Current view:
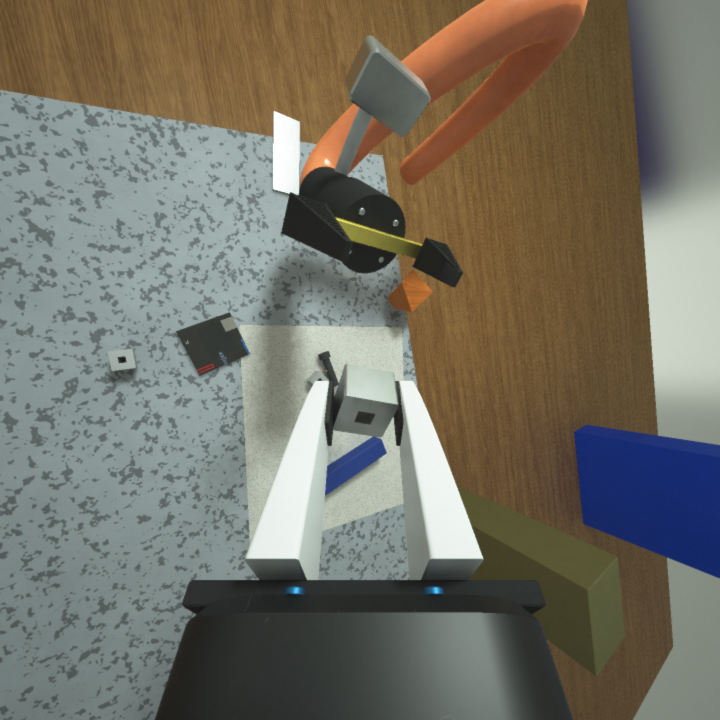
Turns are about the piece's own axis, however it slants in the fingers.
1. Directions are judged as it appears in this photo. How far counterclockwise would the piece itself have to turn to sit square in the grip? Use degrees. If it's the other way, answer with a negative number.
16.2

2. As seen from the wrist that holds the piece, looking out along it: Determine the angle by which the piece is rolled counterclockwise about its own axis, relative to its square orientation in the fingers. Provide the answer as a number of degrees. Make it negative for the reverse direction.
-16.2

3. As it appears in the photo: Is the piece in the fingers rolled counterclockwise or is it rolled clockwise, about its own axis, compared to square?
clockwise
